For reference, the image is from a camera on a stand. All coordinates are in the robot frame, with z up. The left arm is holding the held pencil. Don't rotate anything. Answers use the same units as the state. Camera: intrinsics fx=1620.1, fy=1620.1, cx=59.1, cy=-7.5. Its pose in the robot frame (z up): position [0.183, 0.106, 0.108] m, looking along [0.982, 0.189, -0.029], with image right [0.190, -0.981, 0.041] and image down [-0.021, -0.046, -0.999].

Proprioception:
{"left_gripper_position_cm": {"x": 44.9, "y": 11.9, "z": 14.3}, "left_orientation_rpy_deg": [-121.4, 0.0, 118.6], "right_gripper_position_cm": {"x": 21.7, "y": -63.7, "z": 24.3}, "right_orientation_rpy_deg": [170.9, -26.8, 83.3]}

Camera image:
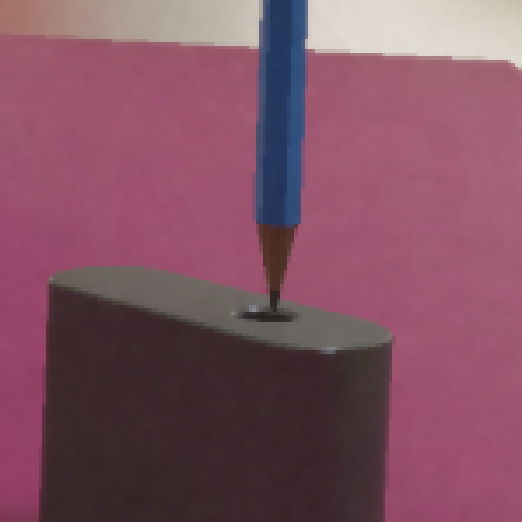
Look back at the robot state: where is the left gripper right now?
{"x": 44.9, "y": 11.9, "z": 14.3}
